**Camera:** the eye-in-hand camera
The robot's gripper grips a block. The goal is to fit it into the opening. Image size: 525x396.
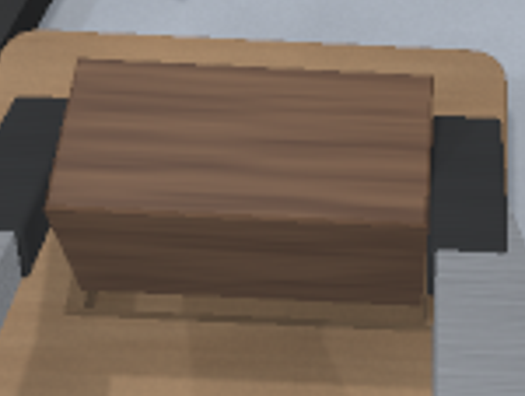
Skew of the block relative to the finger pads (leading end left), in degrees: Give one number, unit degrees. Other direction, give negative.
0
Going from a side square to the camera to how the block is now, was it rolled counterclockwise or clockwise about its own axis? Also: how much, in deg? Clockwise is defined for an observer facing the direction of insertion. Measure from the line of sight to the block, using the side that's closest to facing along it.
Clockwise, 14°
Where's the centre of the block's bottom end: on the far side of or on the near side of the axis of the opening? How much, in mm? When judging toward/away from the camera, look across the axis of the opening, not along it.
Near side, 0.7 mm
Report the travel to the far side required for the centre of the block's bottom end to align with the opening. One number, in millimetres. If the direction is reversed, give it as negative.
0.7
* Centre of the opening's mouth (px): (262, 233)
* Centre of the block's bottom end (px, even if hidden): (260, 227)
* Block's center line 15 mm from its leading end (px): (252, 174)
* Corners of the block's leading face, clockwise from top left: (112, 154), (423, 169), (418, 304), (85, 289)
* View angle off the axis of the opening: 28°
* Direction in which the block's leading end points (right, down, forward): [-0.04, 0.54, 0.84]
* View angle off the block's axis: 28°
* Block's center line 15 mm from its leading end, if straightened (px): (251, 174)
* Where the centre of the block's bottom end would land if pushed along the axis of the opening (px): (262, 237)
